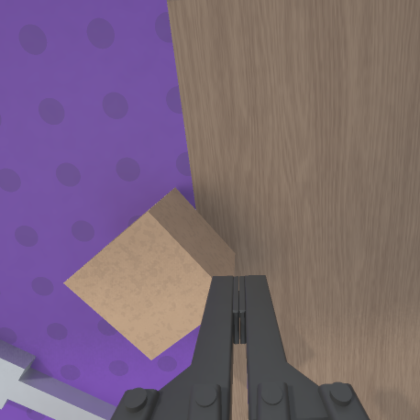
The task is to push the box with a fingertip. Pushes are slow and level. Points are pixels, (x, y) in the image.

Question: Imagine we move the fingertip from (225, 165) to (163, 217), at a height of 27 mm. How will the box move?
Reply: It slides, and turns counterclockwise by about 30° (seen from above).
